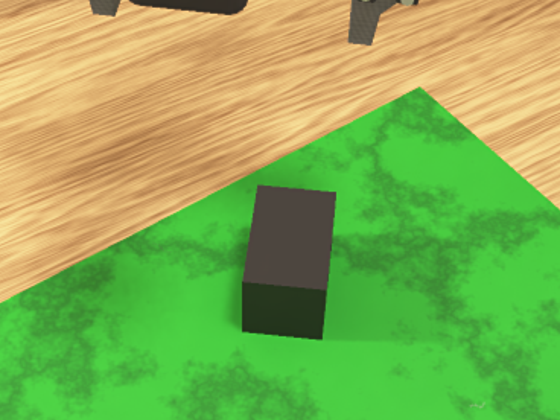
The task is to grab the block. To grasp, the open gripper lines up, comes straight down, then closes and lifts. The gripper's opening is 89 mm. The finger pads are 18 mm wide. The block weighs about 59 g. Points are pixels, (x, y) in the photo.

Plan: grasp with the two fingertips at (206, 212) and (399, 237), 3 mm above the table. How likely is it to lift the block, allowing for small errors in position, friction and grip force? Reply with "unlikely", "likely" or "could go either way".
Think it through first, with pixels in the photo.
Way in: clear.
The fingers overlap it by 33 mm from their tips.
Width at the pads: 35 mm
Once gripped, the pads press on it head-on.
Weight: about 59 g
Center of mass: (289, 261), 27 mm horizontally from the middle of where it's gripped
The pads can hold that.
Answer: likely
